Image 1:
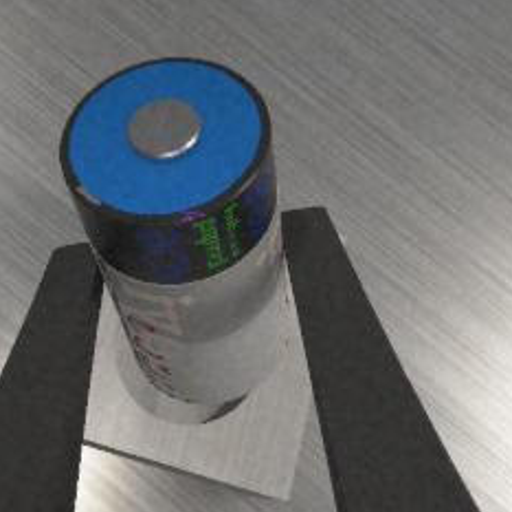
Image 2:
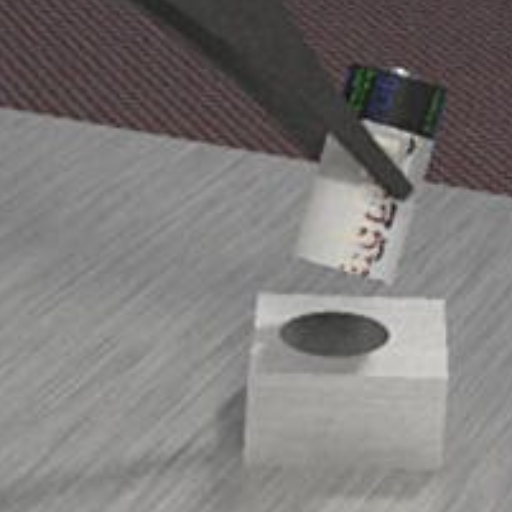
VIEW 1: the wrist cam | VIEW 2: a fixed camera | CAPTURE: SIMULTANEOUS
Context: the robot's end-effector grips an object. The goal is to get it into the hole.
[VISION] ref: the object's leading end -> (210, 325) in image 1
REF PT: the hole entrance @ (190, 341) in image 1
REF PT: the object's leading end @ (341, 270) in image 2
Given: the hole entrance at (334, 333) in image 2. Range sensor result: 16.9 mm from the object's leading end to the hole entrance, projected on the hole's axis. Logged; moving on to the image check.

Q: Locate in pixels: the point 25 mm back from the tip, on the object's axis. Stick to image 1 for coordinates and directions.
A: (191, 242)

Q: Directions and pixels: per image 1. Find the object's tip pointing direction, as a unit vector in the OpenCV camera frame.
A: [0.07, 0.70, 0.71]

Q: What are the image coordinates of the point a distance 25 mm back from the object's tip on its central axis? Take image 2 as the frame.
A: (371, 173)

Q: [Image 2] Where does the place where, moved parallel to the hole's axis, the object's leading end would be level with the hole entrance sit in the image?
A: (337, 334)

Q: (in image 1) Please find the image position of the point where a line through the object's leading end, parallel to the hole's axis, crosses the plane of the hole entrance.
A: (193, 339)

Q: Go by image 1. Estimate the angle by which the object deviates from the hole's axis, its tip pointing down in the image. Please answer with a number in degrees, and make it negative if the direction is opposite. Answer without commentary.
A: 18

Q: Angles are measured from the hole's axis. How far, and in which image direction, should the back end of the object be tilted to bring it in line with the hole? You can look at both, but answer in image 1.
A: 17° to the right

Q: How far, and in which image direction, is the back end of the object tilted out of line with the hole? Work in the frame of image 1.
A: 17° to the left
